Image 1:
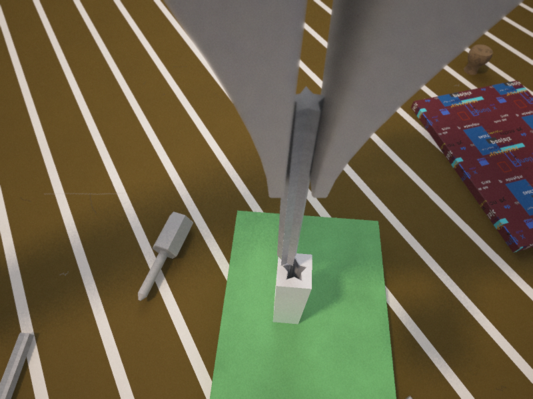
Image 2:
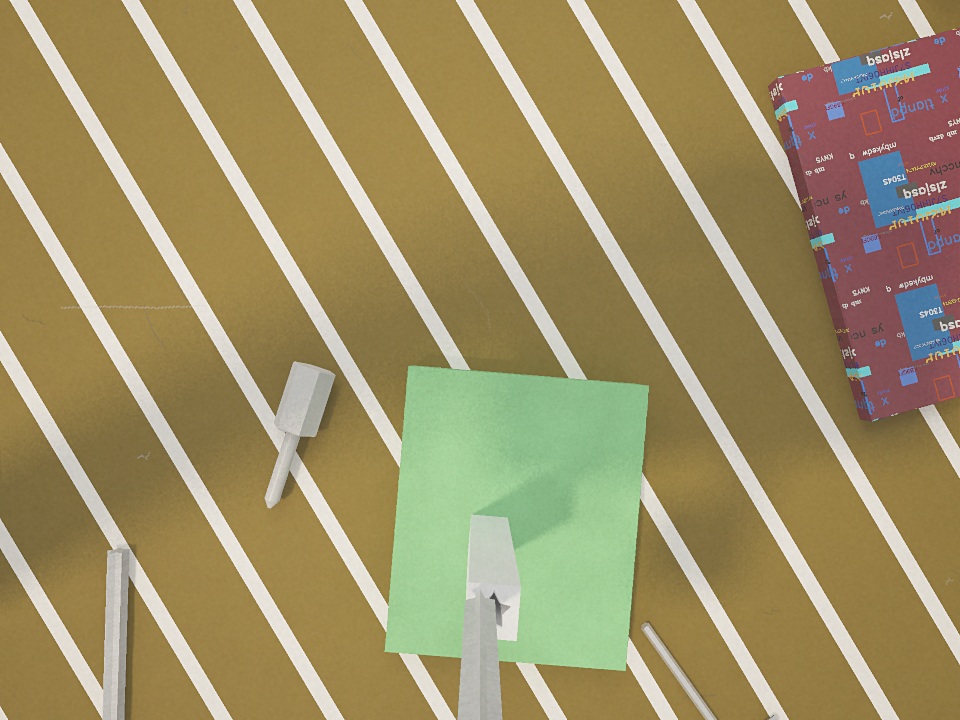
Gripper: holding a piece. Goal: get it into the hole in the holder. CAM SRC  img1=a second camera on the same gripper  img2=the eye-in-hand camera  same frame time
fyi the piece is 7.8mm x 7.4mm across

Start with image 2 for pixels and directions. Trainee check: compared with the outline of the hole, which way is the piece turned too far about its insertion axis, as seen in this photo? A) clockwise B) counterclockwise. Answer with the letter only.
B

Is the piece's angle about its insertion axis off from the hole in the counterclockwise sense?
Yes.

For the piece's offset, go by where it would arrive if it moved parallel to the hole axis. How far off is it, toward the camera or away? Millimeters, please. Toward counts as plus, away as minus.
+3.7 mm

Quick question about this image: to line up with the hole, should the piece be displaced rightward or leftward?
It should be displaced rightward.

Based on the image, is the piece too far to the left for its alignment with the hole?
Yes
